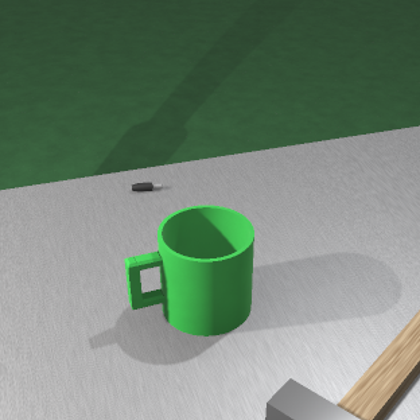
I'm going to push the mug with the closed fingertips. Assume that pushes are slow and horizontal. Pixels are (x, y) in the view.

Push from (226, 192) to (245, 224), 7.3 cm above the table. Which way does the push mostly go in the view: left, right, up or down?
down

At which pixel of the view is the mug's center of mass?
(199, 277)

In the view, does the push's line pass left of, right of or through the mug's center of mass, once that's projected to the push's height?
Right of it

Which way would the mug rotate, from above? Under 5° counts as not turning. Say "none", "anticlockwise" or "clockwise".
clockwise
